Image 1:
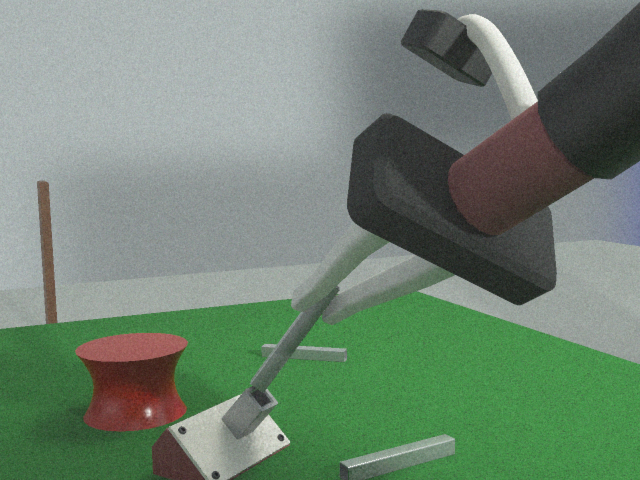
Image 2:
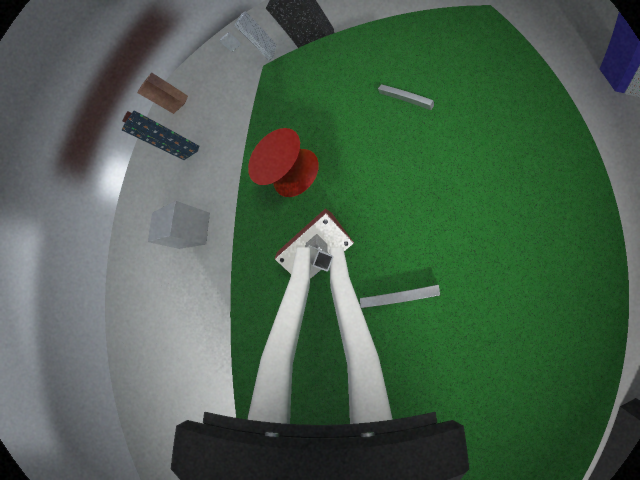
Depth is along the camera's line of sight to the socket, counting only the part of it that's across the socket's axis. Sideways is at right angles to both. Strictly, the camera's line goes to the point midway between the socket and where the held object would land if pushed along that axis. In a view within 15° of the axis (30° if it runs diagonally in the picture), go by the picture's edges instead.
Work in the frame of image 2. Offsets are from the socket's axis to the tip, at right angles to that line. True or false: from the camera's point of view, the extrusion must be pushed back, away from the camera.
True

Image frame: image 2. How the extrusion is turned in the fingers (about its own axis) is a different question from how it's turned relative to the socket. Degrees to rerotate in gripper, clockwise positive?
-21.4°

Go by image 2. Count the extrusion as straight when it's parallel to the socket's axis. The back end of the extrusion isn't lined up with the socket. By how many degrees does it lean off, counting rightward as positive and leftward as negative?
+6.0°

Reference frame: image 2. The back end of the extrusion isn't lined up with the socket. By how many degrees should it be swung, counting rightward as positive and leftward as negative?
-6.0°

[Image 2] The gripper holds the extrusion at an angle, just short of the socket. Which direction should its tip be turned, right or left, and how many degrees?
Right, 6.0 degrees

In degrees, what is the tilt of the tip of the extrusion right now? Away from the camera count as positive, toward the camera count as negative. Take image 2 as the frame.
+20.4°

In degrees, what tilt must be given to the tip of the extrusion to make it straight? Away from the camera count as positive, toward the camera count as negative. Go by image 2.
-20.4°

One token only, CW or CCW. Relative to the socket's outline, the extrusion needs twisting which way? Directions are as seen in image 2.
CW

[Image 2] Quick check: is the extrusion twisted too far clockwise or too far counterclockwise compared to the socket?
counterclockwise

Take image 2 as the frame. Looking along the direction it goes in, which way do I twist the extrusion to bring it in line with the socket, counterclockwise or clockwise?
Twist it 24.6° clockwise.

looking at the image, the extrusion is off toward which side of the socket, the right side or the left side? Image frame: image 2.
the left side

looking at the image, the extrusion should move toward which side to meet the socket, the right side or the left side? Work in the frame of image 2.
the right side
